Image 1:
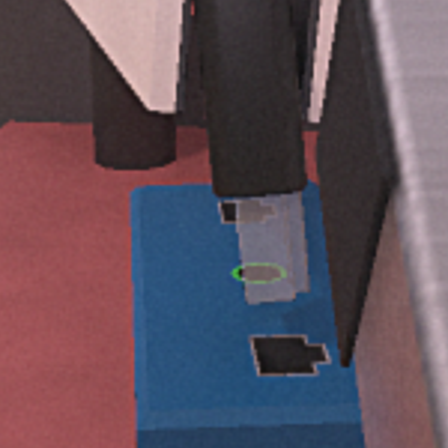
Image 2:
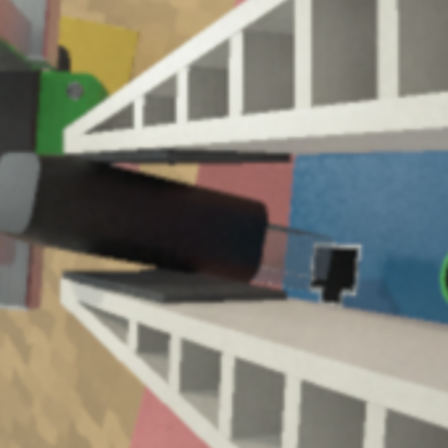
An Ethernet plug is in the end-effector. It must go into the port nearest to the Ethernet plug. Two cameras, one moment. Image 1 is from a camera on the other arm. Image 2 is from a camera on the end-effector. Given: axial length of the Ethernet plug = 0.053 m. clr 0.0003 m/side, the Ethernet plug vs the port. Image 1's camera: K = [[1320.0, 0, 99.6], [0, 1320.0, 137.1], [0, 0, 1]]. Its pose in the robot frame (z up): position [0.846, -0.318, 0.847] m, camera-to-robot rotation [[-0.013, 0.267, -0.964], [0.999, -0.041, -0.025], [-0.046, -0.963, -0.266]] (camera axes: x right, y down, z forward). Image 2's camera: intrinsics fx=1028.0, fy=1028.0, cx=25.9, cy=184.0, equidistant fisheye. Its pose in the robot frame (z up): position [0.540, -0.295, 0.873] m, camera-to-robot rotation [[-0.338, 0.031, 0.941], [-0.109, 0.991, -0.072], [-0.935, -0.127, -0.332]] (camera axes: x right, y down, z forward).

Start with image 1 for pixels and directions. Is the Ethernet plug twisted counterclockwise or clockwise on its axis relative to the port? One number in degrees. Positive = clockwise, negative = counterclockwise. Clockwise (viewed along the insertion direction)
2

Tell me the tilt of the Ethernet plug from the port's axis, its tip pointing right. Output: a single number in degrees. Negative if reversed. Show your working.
Tip at [268, 291]
30 mm back along its center line: [248, 77]
If it were straight, that would be at [265, 80]
The difference has a component of 17.7 px left
At about 7.52 px/mm, that's 17.7 / 7.52 = 2.4 mm
Its back end leans asin(2.4 / 30) = 5° that way, so its tip points right
So: 5

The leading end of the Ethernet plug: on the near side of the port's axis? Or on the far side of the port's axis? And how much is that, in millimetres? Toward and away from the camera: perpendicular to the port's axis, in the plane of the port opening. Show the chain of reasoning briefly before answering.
Image 1: tip at [268, 291], port at [282, 354]
Image 2: tip at [306, 255], port at [334, 268]
Let g be the gap along the axis, d the offset away from image 1's camera, and s the offset to the right in image 1
s ≈ -1.8 mm
In image 1 it looks 8.7 mm out along the axis: 0.91 g + 0.42 d = 8.7
In image 2 it looks 4.7 mm out along the axis: 0.8 g - 0.6 d + 0.05 s = 4.7
Solving: g = 8.2 mm, d = 2.9 mm
So: far side, 2.9 mm

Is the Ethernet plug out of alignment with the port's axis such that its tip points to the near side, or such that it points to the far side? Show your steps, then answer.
If it were straight, the Ethernet plug would be seen about 68° from end-on
It's seen about 74° from end-on
Its back end leans 74 - 68 = 6° to the far side, so its tip points to the near side
So: near side

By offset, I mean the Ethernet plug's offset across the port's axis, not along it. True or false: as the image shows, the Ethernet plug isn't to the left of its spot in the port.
False

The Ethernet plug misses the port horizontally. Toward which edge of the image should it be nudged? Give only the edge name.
right
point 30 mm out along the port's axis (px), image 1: [280, 146]
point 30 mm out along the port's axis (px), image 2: [178, 251]
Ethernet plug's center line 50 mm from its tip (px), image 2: [31, 196]
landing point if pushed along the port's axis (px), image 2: [346, 260]
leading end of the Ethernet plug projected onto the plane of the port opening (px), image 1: [269, 345]
